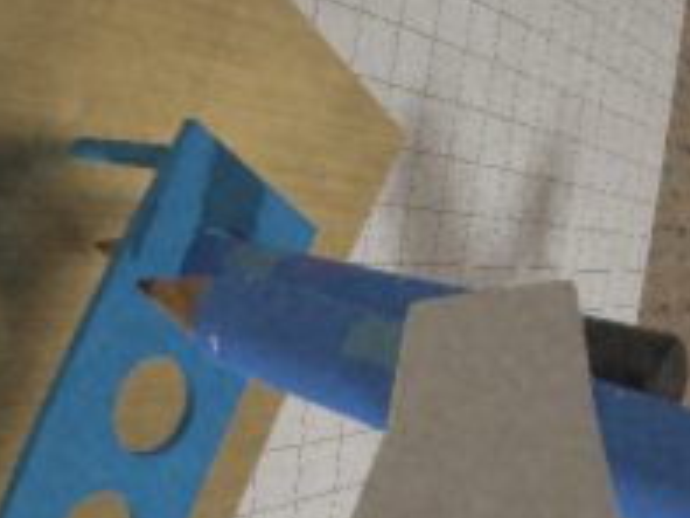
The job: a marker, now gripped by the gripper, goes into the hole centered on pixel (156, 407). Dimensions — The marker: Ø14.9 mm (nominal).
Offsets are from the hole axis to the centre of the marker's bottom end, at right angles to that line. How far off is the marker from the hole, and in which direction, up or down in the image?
19.2 mm up
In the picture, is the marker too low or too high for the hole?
It's too high in the picture.
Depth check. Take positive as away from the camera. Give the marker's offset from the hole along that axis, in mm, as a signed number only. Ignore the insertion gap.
-15.5
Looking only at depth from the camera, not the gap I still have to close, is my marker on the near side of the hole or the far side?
It's on the near side.
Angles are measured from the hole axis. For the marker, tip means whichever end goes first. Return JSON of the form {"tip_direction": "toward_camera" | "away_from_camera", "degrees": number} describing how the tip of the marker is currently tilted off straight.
{"tip_direction": "toward_camera", "degrees": 4}
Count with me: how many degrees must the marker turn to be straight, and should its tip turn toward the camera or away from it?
4 degrees, away from the camera.
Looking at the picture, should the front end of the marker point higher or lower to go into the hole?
lower
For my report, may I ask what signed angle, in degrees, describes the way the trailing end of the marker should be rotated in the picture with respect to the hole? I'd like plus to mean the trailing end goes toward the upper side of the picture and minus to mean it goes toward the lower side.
+2°
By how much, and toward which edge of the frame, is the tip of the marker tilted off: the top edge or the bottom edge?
2° toward the top edge
